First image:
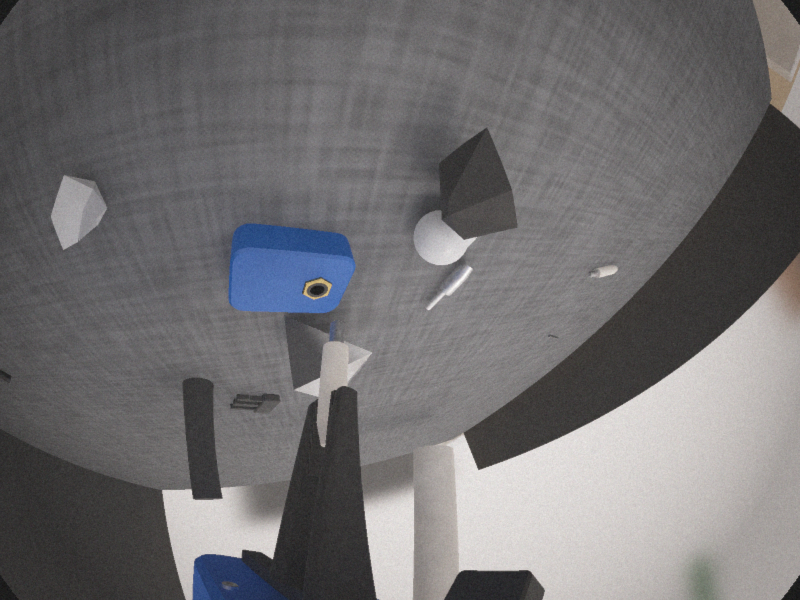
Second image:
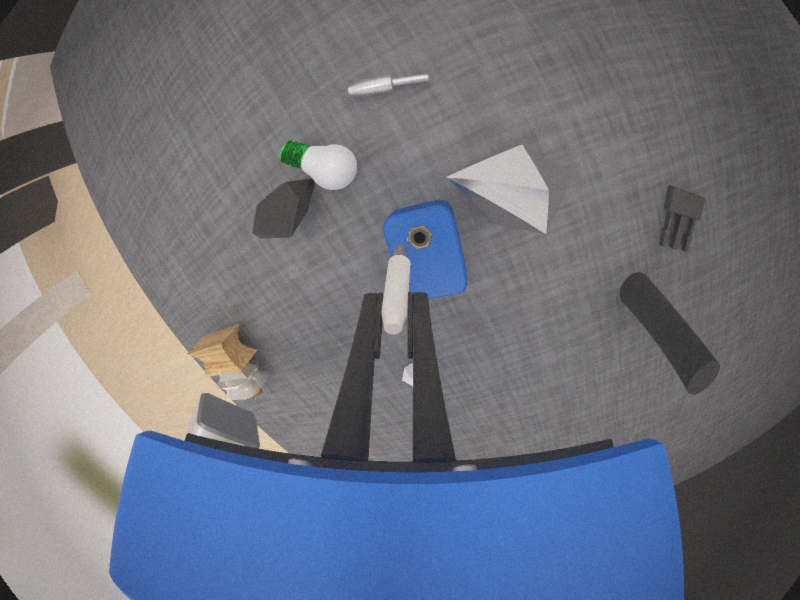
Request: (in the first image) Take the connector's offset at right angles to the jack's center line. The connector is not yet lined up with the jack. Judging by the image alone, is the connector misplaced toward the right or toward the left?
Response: Toward the right
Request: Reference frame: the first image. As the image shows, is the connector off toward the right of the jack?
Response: Yes
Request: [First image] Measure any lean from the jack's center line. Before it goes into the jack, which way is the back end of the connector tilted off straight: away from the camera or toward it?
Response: The back end is tilted 5° toward the camera.
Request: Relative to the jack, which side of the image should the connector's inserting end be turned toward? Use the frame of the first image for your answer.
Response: Left
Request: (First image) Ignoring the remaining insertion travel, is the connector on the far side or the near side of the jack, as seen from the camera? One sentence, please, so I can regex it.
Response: It is on the near side.
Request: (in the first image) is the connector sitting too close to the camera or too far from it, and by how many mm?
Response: too close to the camera, 3.5 mm
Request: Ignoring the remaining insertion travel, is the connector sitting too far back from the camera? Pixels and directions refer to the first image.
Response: No.
